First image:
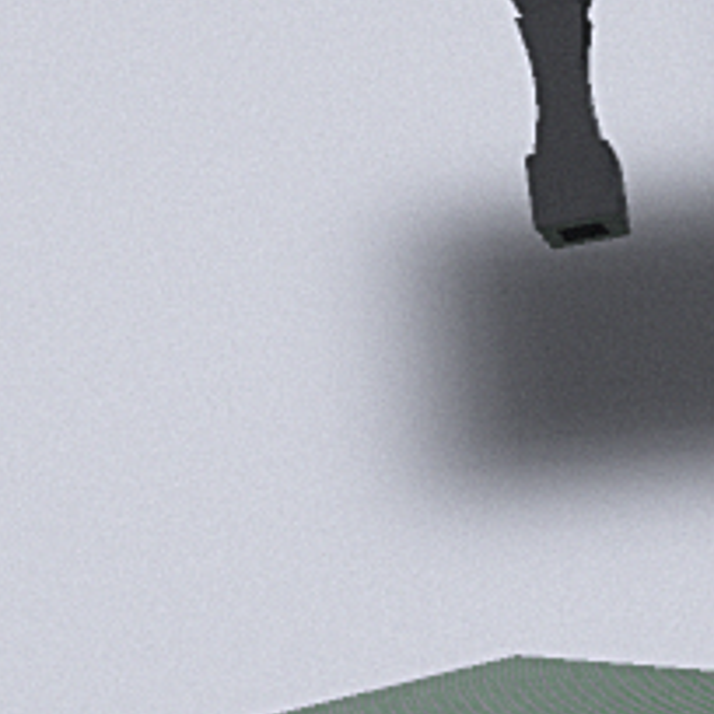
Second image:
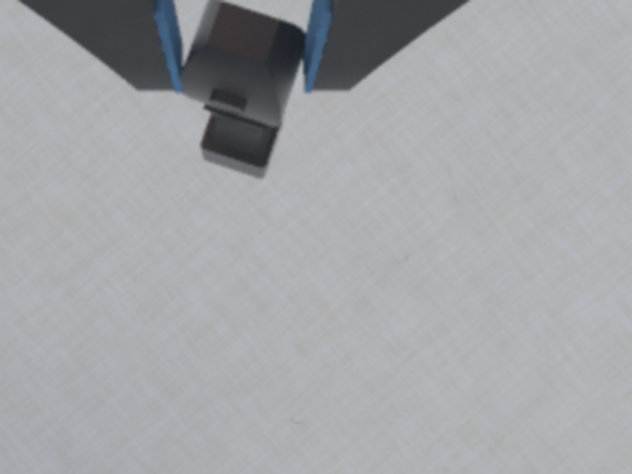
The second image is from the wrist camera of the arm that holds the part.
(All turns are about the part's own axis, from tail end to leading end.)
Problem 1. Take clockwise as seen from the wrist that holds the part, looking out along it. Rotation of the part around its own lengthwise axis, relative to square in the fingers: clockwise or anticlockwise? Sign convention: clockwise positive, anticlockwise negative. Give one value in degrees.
19
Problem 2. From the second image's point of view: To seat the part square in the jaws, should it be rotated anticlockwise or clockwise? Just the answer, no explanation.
anticlockwise
